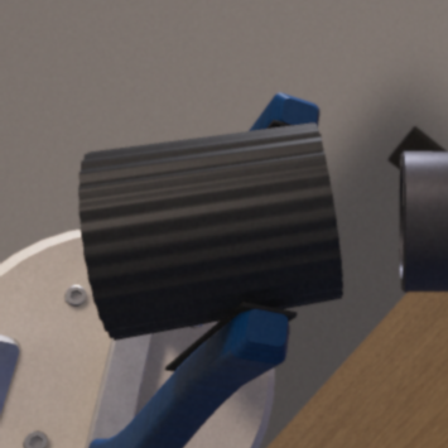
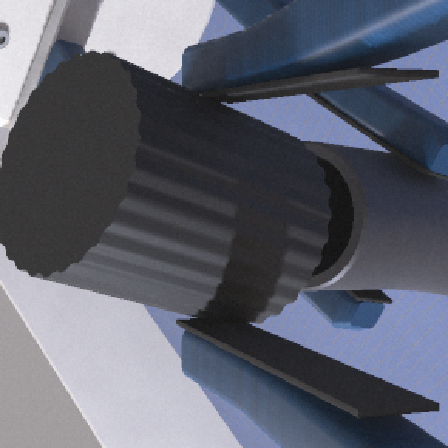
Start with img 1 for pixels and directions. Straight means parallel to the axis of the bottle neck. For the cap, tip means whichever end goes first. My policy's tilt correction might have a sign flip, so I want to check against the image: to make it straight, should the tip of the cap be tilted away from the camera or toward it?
The tip should be tilted toward the camera.

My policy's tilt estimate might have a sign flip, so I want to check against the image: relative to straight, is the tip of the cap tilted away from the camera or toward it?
The tip is tilted away from the camera.

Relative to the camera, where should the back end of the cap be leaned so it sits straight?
Away from the camera

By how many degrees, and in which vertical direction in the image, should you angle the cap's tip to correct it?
9° down

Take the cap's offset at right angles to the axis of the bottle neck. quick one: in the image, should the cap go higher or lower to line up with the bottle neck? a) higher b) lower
b

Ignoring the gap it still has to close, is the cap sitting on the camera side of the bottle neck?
No

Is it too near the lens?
No
